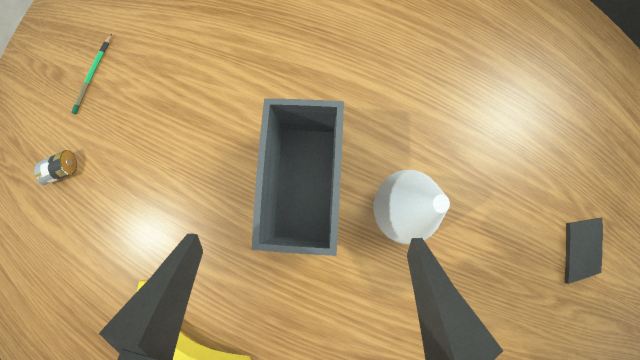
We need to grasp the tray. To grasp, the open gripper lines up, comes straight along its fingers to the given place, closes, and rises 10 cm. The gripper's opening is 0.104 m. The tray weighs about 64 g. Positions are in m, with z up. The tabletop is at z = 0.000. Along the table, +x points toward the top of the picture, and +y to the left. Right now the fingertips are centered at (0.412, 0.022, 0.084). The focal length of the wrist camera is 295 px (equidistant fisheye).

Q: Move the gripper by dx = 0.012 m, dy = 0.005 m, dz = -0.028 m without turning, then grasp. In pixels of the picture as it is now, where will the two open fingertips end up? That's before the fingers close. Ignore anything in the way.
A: (211, 217) and (387, 220)

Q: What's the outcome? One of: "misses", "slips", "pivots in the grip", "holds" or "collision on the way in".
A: holds
